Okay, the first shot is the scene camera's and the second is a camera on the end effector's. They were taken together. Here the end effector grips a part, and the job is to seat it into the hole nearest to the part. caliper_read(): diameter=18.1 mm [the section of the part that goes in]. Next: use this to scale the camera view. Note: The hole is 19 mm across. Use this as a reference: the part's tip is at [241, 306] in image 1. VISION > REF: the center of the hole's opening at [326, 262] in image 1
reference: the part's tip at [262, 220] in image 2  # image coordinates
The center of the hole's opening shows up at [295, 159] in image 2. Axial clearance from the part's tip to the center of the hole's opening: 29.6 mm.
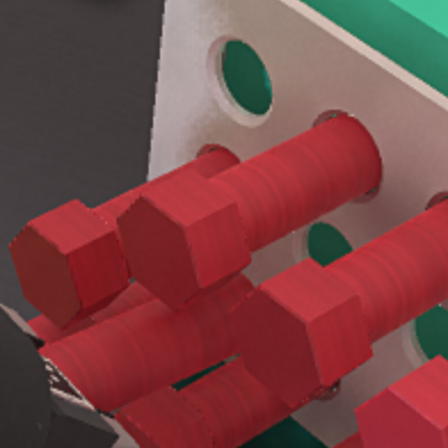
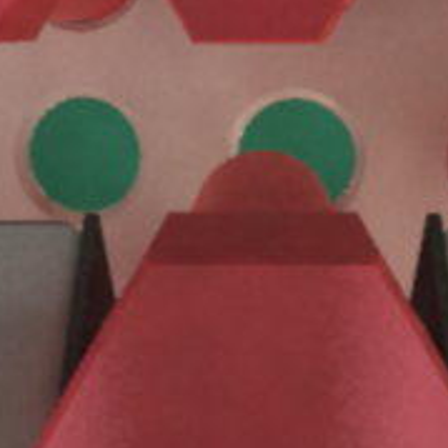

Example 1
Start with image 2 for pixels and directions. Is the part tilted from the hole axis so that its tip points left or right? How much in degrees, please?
left, 6 degrees
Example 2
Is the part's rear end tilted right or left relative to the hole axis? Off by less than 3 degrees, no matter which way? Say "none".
right
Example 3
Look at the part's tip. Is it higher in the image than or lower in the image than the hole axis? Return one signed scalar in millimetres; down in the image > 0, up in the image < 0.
3.8
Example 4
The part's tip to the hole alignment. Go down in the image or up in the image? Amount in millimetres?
up, 3.8 mm
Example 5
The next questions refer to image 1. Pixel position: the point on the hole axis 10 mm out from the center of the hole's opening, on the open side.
[295, 279]
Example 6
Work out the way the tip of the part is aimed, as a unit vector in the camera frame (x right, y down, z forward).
[0.80, -0.34, 0.49]
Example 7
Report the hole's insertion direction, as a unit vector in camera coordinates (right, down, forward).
[0.73, -0.39, 0.56]
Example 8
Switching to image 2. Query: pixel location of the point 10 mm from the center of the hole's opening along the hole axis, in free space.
[290, 168]
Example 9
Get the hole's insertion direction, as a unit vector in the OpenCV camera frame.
[0.10, -0.03, 0.99]
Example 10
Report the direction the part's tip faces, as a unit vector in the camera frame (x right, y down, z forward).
[0.00, -0.02, 1.00]
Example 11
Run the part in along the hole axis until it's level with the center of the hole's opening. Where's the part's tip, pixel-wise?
[282, 183]
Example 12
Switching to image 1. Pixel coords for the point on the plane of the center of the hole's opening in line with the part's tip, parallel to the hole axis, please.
[335, 255]
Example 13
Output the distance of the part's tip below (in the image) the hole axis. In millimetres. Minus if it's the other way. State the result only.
-0.6
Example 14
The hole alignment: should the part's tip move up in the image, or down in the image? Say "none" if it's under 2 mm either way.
none
